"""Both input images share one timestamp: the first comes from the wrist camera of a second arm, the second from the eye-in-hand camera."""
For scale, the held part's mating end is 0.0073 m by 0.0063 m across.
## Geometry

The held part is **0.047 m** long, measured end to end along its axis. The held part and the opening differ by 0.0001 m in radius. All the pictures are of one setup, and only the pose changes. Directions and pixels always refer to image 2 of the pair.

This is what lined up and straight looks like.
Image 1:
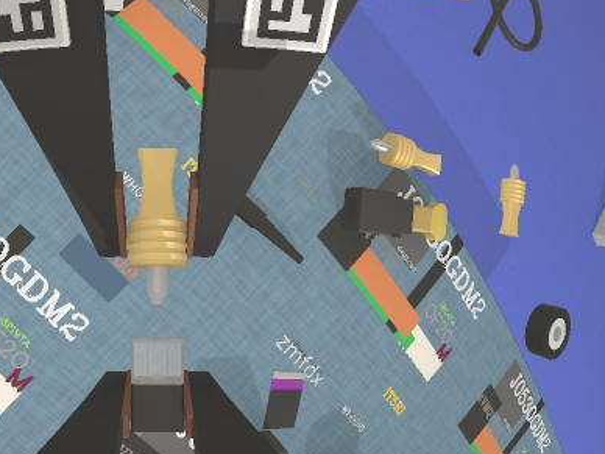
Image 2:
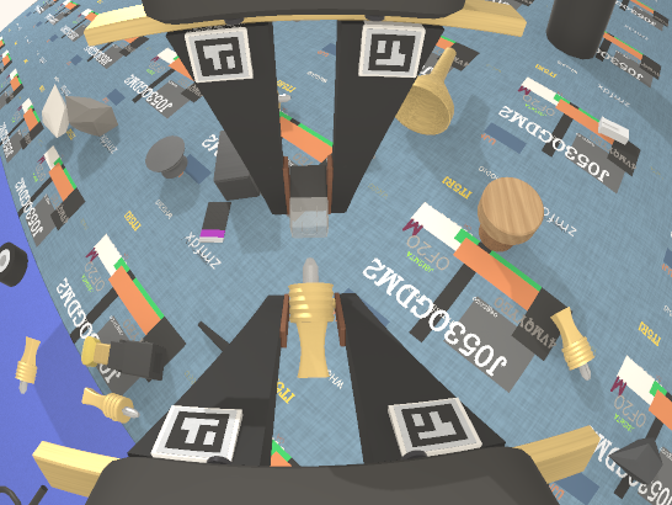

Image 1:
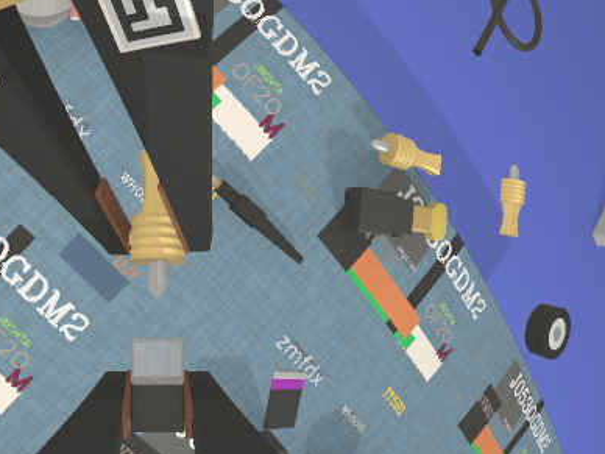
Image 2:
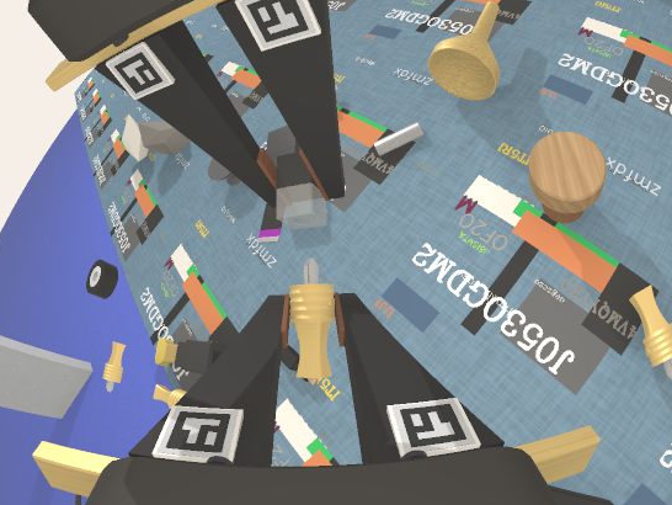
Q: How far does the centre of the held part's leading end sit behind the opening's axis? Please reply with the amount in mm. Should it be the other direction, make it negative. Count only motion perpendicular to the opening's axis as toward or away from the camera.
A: 7

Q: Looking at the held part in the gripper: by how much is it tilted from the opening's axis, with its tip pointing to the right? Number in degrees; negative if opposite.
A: 0

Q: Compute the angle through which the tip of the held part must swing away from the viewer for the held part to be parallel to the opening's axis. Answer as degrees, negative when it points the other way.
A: 2

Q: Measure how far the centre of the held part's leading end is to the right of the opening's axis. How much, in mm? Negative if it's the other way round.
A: 3

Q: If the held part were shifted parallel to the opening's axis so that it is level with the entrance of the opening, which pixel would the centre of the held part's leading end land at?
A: (309, 227)

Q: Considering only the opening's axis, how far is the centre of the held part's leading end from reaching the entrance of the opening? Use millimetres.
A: 13 mm

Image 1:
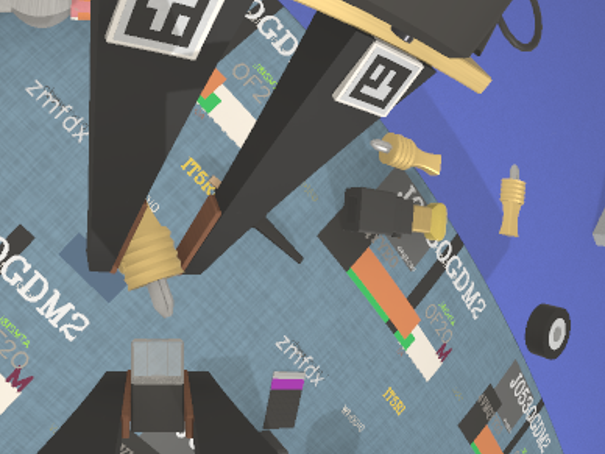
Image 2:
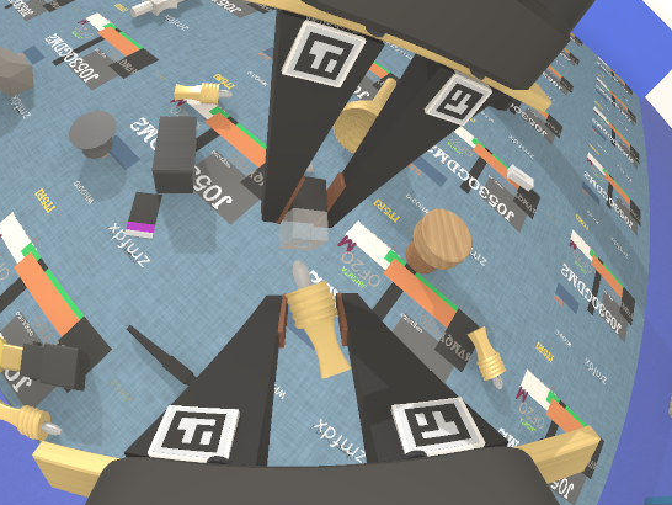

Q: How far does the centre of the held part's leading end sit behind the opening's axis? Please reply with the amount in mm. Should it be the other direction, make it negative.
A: -2

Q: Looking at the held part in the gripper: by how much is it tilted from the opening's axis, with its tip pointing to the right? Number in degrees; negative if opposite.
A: -18

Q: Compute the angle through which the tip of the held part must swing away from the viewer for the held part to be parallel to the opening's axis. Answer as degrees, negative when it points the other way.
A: 6

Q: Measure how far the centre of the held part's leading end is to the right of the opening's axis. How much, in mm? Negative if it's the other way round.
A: -3

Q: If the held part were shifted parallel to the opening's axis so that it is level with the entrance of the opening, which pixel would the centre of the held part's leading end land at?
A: (296, 244)

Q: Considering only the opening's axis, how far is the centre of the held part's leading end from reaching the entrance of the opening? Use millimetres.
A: 7 mm

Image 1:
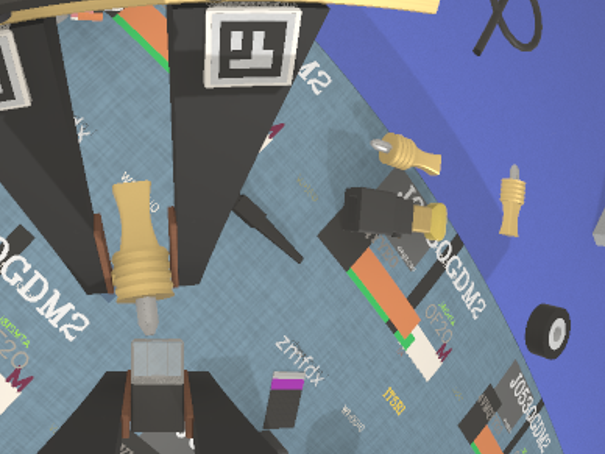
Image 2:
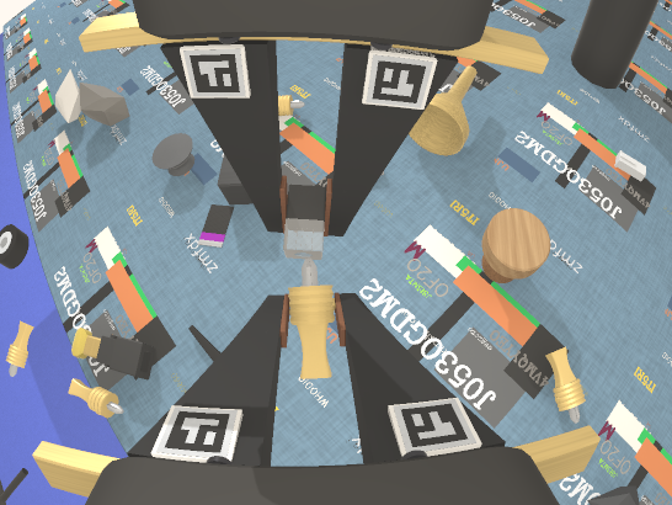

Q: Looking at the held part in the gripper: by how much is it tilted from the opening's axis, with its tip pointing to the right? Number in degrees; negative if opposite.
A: -8

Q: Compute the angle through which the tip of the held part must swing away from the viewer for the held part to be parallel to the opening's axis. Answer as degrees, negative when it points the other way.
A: 6

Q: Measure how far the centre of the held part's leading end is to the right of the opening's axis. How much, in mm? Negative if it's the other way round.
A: 2

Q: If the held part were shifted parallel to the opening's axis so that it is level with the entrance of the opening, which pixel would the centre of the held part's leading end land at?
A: (308, 255)

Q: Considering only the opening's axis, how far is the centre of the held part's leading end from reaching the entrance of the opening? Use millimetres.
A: 1 mm
